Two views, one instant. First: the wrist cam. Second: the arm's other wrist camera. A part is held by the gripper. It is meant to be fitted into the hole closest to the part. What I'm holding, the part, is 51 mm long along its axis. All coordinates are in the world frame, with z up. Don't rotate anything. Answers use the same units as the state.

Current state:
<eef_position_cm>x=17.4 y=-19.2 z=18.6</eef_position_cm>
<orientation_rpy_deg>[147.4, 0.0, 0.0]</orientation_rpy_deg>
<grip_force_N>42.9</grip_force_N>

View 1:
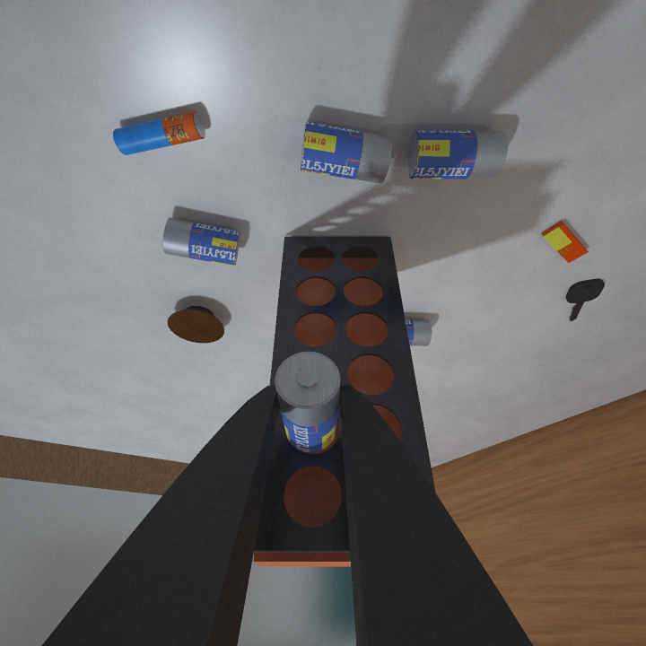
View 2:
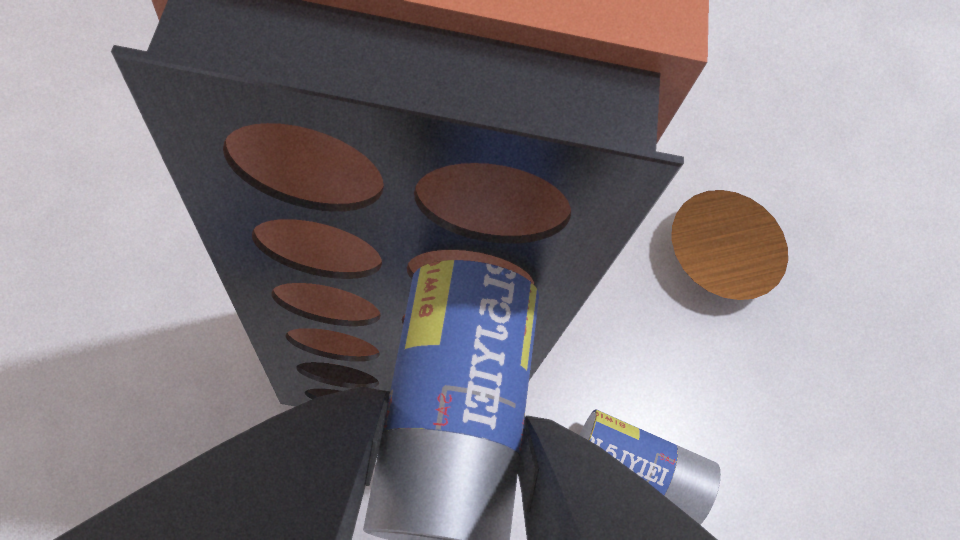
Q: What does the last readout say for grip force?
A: 42.9 N
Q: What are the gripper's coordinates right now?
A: x=17.4 y=-19.2 z=18.6
